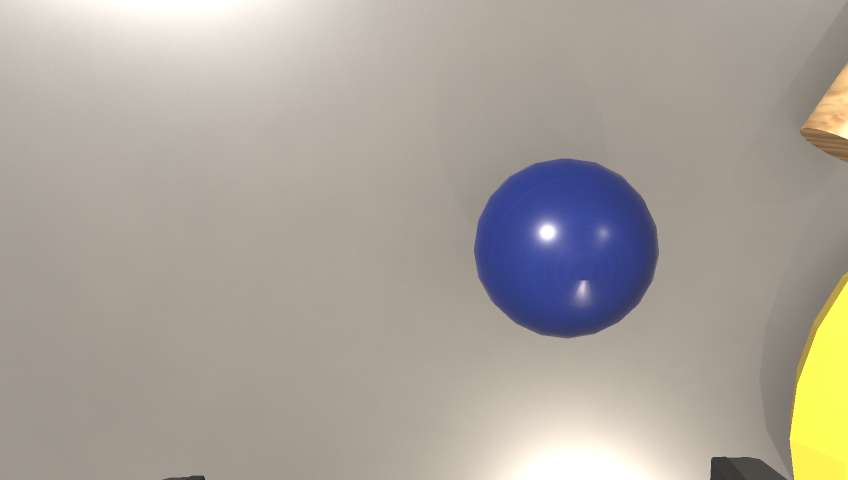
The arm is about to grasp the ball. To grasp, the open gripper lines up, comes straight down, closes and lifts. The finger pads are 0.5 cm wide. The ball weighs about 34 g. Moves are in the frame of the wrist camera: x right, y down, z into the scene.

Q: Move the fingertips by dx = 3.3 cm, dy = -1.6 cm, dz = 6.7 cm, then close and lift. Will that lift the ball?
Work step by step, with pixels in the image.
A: Open fingertips: [420, 326] and [715, 313]
Their height above the table: 3.0 cm
Way in: clear.
The fingers overlap it by 1.2 cm from their tips.
They meet a corner or a slope.
That's too steep for friction to hold.
Answer: No

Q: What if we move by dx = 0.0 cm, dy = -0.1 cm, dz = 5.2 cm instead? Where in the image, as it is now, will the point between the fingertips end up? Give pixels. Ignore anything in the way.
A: [443, 389]

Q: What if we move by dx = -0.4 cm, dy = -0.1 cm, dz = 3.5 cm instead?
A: [425, 406]
